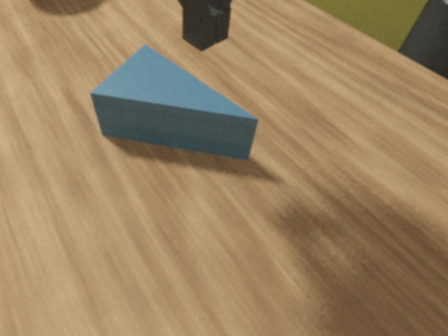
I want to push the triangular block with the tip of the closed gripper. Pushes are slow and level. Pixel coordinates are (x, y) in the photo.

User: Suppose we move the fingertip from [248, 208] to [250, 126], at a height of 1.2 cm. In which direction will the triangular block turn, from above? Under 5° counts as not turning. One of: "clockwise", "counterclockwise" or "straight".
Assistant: counterclockwise
